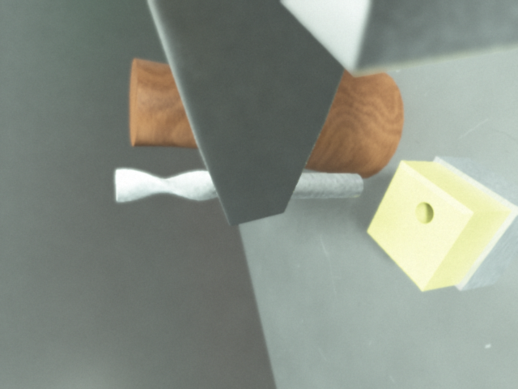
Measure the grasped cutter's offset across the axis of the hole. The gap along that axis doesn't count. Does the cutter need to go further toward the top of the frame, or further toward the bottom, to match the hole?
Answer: Further toward the bottom
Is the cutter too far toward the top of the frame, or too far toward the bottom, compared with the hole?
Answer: Too far toward the top
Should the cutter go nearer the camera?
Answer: No
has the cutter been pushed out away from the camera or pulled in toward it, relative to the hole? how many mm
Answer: pulled in toward the camera, 10.9 mm
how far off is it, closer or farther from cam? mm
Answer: closer, 10.9 mm
